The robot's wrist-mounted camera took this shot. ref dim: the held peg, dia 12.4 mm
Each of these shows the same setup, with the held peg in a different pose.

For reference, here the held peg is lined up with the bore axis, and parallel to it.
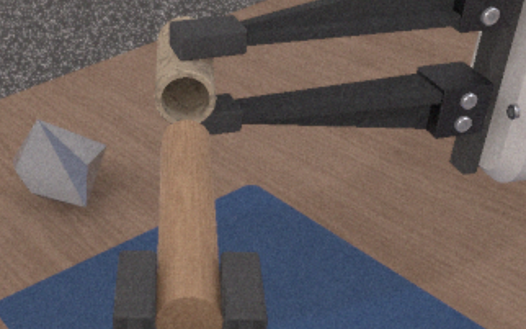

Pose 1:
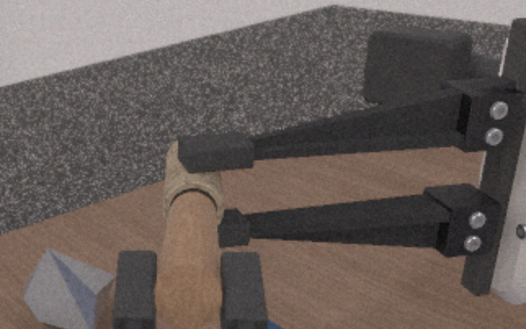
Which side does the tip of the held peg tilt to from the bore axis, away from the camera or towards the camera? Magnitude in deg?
Away, 11.5 degrees
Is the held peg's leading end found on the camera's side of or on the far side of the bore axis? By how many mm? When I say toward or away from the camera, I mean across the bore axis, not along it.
Camera's side, 3.5 mm
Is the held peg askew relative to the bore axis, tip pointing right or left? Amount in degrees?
Right, 0.8 degrees
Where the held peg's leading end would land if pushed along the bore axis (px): [192, 199]
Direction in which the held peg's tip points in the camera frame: [0.08, -0.25, 0.96]
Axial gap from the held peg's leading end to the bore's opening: 10.8 mm

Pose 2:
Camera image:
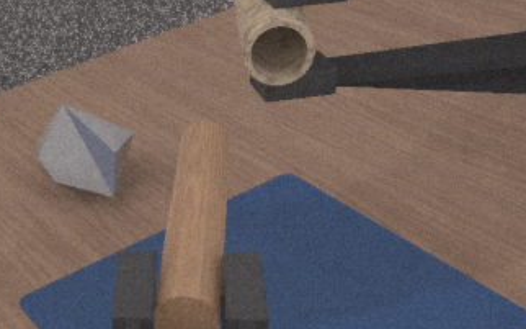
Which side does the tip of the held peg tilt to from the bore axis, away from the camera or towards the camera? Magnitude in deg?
Away, 1.0 degrees
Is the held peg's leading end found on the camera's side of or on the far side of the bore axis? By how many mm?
Far side, 19.2 mm
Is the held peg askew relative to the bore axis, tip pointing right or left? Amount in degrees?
Right, 4.6 degrees
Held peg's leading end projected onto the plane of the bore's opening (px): [205, 137]
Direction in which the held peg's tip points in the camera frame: [0.12, -0.59, 0.80]
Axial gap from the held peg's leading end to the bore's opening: 2.5 mm

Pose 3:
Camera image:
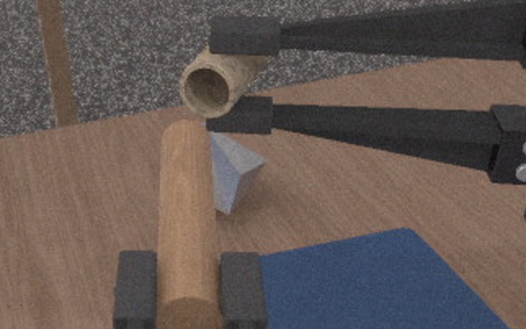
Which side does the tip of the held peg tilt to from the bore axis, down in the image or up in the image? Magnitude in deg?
Up, 1.7 degrees
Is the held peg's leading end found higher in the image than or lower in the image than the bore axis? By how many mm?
Lower, 0.9 mm
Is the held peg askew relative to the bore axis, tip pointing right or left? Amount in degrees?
Left, 20.9 degrees
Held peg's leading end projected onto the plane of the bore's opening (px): [222, 96]
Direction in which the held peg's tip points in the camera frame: [0.04, -0.59, 0.80]
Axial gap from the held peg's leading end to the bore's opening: 29.4 mm

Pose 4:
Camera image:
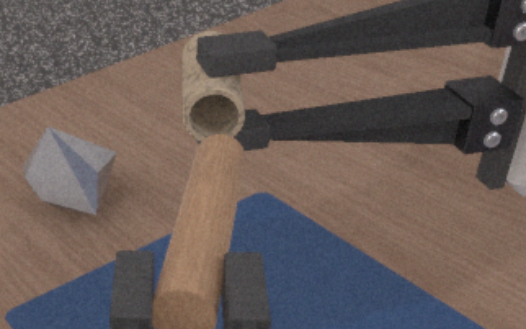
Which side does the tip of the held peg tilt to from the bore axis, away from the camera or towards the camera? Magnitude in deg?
Away, 5.0 degrees
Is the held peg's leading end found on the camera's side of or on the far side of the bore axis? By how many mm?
Far side, 1.6 mm
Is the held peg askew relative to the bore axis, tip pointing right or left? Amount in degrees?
Right, 8.0 degrees
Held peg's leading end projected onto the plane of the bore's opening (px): [217, 122]
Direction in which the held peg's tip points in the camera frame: [0.19, -0.53, 0.83]
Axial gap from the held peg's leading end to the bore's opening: 18.5 mm

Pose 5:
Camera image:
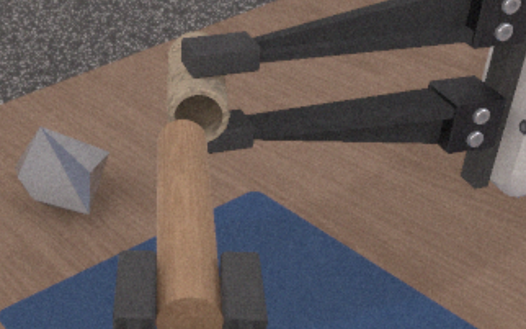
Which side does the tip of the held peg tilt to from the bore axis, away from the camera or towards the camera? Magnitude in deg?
Towards, 0.1 degrees
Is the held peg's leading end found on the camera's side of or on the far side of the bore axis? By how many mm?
Camera's side, 3.6 mm
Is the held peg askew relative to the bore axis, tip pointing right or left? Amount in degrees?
Left, 0.7 degrees
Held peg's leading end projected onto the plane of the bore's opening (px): [181, 106]
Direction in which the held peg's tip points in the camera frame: [0.02, -0.60, 0.80]
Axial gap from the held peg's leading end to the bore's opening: 19.4 mm

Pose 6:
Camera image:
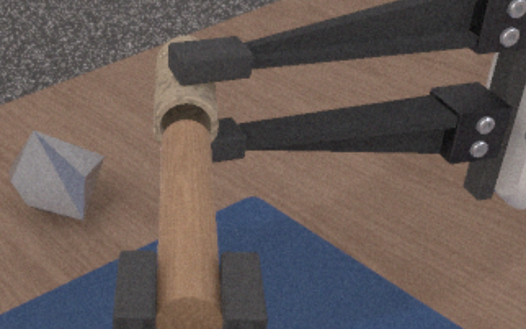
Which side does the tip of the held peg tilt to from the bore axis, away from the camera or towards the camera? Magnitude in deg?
0.0 degrees
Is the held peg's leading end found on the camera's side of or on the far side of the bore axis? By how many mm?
Far side, 0.4 mm
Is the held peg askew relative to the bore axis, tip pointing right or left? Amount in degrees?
Right, 0.1 degrees
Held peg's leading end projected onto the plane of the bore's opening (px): [185, 128]
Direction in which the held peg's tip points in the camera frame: [0.04, -0.59, 0.80]
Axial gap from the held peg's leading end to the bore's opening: 7.1 mm
